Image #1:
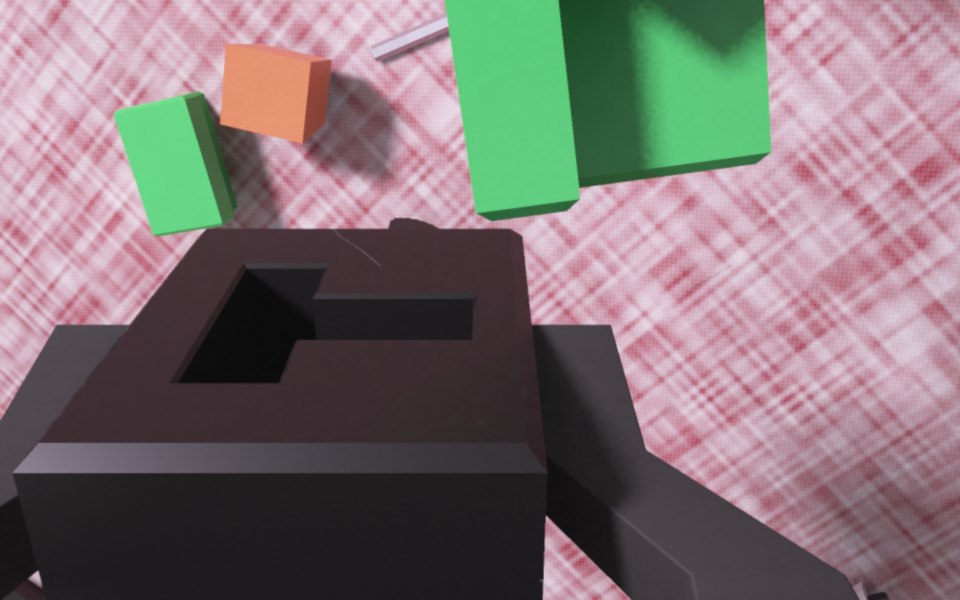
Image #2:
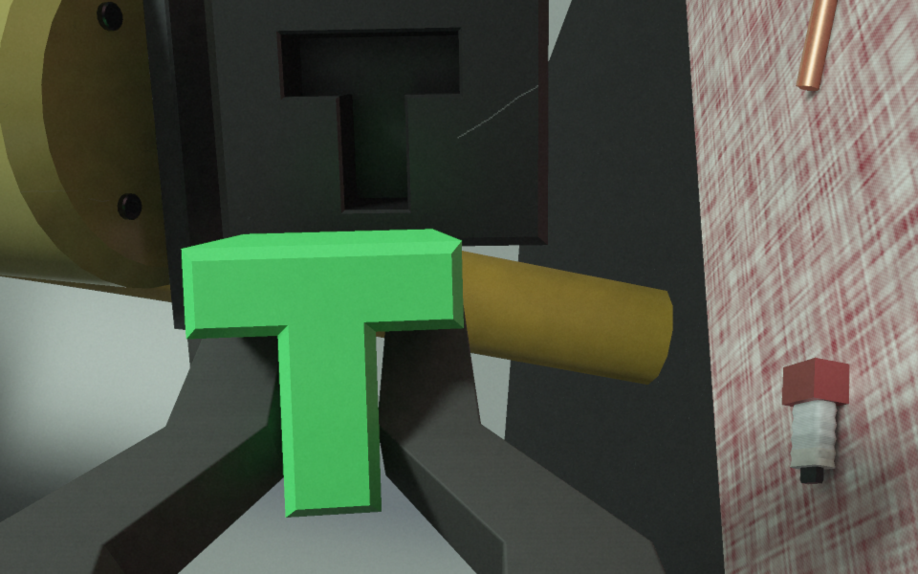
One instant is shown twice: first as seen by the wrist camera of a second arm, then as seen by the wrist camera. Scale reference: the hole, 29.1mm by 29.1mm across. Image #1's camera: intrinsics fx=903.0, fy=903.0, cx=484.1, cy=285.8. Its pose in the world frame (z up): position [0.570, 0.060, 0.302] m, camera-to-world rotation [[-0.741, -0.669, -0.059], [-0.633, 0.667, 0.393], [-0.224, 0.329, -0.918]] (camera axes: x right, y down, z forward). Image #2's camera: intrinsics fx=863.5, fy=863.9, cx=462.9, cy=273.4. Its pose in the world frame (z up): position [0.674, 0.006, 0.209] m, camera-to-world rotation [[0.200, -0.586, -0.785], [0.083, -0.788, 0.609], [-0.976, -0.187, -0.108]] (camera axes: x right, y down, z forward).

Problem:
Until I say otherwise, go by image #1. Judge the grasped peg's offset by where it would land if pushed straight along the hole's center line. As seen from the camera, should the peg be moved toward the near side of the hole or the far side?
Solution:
far
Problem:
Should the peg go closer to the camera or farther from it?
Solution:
Farther
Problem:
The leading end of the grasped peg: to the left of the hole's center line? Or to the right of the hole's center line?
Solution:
right
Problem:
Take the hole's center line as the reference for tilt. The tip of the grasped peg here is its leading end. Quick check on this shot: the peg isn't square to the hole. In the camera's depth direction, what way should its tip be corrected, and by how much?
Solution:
Away from the camera, 7°
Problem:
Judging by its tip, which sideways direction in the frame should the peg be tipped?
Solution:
Left
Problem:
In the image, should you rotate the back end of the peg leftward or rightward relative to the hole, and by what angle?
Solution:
Rightward, 8°
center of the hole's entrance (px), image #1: [344, 315]
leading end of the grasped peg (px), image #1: [617, 175]
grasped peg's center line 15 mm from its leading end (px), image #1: [602, 22]
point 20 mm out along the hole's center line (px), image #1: [331, 142]
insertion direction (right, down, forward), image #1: [0.00, 0.91, 0.42]
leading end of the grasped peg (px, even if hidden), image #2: [342, 323]
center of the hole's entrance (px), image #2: [372, 123]
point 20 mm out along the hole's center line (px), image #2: [355, 130]
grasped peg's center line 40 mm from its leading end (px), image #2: [330, 373]
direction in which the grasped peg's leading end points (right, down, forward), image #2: [-0.11, -0.08, 0.99]
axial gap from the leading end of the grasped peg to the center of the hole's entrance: 0.0176 m
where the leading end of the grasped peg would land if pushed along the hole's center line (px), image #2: [358, 295]
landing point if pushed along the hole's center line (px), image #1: [607, 330]
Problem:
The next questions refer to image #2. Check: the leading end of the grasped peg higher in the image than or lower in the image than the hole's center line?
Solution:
lower
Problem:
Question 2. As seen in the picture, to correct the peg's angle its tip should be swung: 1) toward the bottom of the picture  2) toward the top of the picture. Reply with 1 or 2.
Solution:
2
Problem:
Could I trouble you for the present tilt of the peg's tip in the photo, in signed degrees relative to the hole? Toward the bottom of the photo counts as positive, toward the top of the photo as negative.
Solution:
+8°
